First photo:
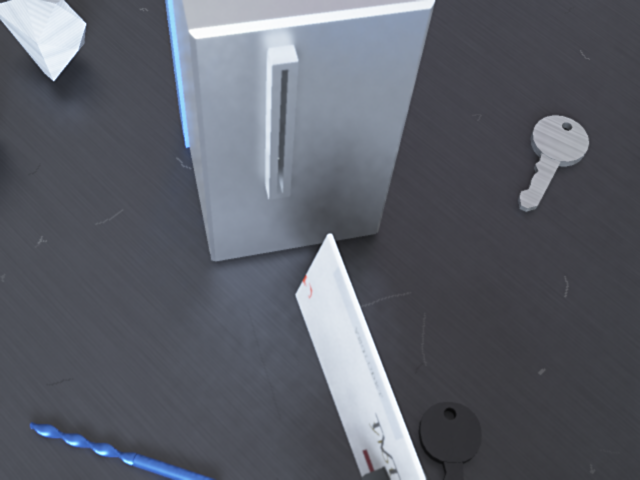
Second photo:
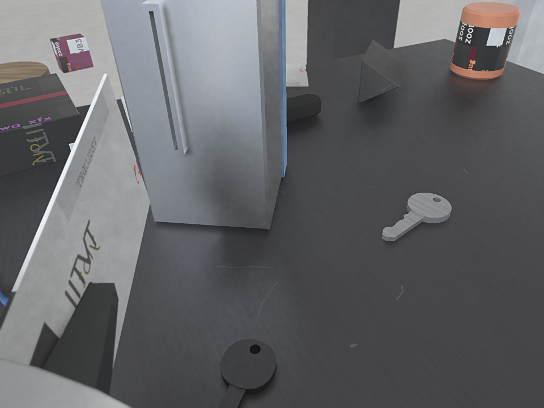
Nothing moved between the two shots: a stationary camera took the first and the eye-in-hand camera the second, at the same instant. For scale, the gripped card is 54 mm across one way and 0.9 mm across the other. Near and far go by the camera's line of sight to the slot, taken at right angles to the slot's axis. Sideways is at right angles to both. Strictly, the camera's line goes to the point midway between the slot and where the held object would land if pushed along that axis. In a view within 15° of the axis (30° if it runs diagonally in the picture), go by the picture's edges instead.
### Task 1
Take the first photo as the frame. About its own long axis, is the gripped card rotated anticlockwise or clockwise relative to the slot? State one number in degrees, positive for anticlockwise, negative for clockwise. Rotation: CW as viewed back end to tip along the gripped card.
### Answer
-1.9
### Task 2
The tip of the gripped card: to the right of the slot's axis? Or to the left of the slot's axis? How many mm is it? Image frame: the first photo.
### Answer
Left, 0.9 mm
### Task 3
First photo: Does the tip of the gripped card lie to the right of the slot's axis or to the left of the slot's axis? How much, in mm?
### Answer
Left, 0.9 mm
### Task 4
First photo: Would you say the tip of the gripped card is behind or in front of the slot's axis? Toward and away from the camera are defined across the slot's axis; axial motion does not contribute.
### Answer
Behind
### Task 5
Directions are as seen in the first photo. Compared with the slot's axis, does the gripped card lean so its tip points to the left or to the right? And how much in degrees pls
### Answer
Left, 6.0°
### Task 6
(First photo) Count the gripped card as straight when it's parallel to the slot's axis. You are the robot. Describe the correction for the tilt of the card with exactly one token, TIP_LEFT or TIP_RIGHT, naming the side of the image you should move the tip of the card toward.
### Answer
TIP_RIGHT
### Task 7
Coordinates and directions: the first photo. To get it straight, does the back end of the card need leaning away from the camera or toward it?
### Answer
Toward the camera
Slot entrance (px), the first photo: [282, 138]
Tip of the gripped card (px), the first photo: [311, 267]
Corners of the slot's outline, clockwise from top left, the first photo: [281, 72], [288, 71], [282, 192], [276, 192]
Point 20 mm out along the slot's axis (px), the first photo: [298, 201]
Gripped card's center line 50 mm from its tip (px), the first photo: [383, 460]
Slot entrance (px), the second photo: [164, 87]
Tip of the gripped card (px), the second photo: [130, 146]
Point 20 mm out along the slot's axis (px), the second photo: [145, 109]
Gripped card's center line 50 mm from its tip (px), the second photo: [91, 280]
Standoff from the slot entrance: 36.3 mm
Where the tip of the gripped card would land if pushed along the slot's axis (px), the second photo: [167, 101]
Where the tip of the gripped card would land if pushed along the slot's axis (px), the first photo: [281, 150]
